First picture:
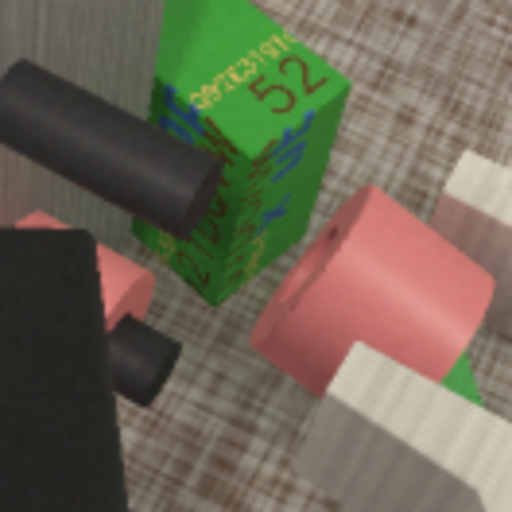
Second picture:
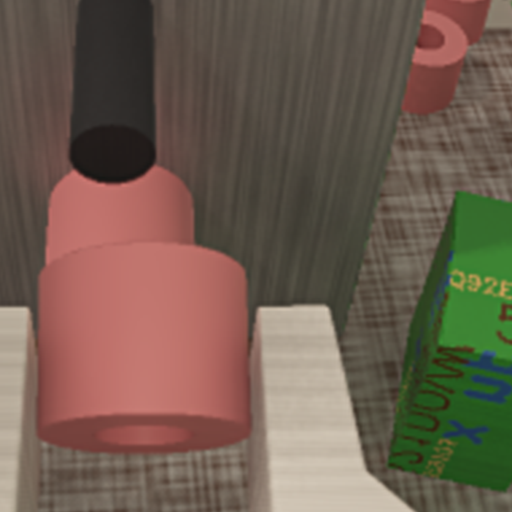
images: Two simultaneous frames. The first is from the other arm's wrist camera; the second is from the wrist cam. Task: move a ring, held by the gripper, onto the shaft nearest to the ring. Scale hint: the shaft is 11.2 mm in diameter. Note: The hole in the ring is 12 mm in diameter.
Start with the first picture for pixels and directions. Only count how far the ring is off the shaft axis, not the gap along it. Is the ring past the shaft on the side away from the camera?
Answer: Yes

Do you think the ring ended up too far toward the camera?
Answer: No

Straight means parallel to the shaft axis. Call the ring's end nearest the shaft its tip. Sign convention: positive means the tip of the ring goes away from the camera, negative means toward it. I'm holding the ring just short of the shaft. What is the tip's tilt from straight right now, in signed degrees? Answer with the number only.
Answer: -14

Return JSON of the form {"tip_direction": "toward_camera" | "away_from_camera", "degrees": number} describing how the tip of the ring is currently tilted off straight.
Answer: {"tip_direction": "toward_camera", "degrees": 14}

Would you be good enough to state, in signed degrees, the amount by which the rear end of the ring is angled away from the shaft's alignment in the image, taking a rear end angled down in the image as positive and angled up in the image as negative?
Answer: +9°

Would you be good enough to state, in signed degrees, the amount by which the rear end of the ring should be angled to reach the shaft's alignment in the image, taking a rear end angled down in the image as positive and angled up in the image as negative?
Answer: -9°

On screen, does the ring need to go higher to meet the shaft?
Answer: Yes
